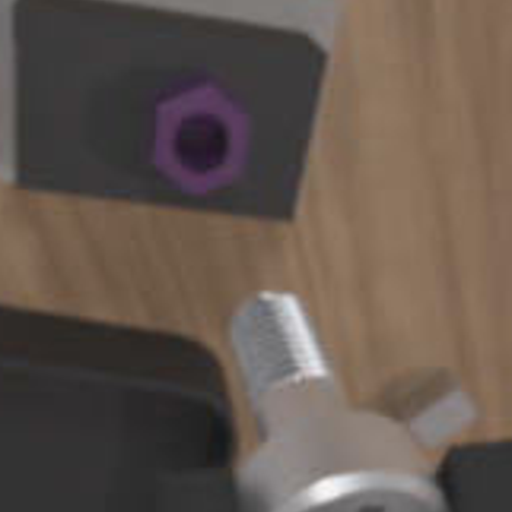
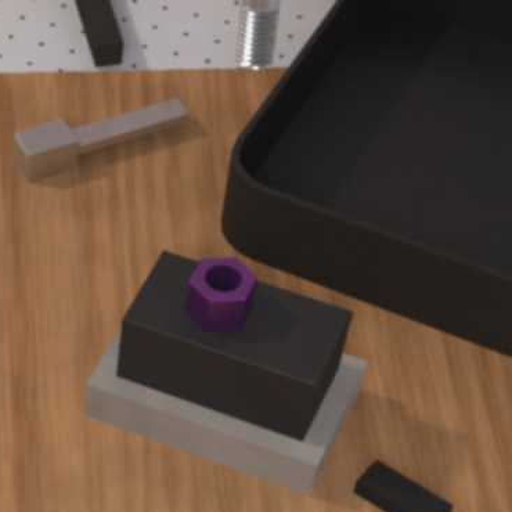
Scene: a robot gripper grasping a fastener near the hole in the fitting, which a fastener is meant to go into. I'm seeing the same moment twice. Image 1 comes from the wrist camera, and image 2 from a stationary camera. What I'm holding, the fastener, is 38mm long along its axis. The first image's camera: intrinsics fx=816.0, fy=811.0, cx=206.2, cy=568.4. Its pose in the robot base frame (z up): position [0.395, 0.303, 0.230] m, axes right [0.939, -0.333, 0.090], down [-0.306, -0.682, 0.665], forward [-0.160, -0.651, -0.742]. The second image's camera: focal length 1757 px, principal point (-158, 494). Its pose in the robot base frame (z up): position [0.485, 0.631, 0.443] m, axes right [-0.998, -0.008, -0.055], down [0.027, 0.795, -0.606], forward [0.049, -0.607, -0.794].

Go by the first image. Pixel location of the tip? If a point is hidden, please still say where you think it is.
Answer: (268, 326)
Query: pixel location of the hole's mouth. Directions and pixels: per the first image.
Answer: (201, 143)
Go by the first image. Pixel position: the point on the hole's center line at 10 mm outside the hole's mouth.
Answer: (205, 158)
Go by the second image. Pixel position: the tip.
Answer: (254, 60)
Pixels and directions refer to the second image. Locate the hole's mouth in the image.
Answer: (223, 278)
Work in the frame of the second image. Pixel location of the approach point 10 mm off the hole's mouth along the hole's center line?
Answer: (227, 254)
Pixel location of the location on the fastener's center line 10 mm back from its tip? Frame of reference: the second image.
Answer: (258, 26)
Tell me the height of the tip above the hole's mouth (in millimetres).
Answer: 81.8 mm
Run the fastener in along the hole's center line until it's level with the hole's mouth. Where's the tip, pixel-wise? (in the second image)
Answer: (219, 277)
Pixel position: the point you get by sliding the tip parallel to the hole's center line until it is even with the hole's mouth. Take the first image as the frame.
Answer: (207, 143)
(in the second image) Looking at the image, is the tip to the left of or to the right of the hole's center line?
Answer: left
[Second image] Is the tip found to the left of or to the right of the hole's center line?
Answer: left
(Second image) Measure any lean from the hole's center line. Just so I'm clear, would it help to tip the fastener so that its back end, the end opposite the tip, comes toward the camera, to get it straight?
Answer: Yes
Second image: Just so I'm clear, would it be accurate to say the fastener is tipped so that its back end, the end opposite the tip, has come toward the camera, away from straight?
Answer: No
